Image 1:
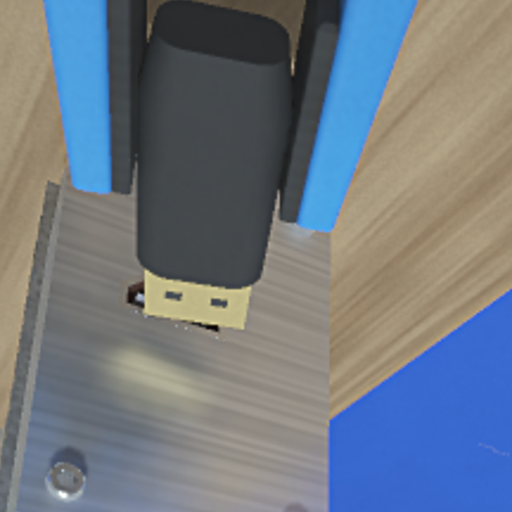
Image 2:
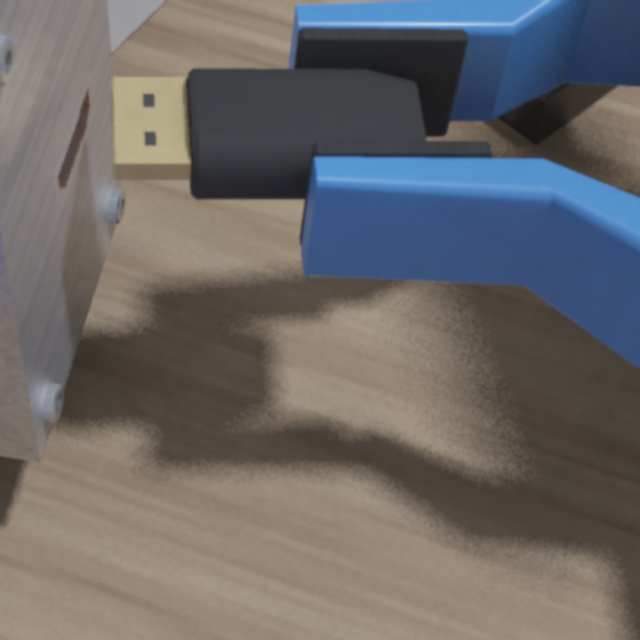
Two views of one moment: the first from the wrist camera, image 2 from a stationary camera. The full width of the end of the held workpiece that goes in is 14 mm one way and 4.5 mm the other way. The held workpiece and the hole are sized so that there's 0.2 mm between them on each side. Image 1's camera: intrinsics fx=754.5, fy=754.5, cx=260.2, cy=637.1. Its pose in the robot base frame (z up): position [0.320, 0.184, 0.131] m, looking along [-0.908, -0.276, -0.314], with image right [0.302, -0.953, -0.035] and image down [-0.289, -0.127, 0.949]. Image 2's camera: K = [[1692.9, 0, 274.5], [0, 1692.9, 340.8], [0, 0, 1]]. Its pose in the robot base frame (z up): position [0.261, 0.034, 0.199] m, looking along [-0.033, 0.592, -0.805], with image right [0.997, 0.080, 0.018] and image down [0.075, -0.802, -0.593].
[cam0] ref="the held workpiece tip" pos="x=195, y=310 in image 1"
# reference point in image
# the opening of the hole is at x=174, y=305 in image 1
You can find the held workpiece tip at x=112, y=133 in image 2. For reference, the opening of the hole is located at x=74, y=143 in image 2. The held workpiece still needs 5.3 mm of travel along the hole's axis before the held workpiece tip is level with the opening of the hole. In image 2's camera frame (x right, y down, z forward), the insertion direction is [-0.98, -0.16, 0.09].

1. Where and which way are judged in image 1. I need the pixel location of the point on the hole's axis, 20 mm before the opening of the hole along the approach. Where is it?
x=222, y=200
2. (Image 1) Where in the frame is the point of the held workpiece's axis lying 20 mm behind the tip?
x=208, y=181
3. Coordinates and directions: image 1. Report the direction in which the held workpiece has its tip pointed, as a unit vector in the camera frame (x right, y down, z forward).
[-0.16, 0.36, 0.92]
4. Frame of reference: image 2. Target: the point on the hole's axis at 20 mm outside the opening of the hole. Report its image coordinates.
x=238, y=168
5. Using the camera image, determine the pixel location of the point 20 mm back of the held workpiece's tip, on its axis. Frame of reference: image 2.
x=283, y=133
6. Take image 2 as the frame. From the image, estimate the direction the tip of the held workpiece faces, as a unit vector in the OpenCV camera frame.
[-0.99, 0.01, -0.11]
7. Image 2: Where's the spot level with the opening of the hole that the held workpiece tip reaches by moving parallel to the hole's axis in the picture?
x=67, y=126
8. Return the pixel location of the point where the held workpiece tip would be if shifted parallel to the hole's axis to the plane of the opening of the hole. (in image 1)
x=183, y=334
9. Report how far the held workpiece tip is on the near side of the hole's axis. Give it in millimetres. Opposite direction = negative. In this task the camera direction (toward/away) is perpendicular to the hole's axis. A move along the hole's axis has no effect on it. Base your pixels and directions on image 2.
4.6
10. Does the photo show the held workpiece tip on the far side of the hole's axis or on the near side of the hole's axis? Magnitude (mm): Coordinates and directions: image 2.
Near side, 4.6 mm
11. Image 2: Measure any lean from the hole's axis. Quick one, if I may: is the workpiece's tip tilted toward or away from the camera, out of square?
Toward
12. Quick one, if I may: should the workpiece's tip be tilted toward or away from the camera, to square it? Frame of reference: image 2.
Away
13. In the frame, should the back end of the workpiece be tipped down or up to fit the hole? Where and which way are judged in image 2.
down
